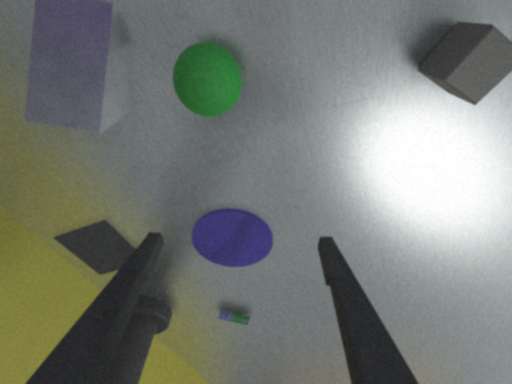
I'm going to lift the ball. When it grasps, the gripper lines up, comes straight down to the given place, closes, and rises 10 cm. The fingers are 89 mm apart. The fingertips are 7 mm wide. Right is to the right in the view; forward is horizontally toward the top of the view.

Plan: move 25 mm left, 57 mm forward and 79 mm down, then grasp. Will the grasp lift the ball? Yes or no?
Yes

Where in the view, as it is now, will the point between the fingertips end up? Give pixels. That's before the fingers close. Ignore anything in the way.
[209, 96]

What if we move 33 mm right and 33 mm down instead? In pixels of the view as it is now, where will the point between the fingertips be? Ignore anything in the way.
[292, 204]

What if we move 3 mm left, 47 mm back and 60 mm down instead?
[243, 225]
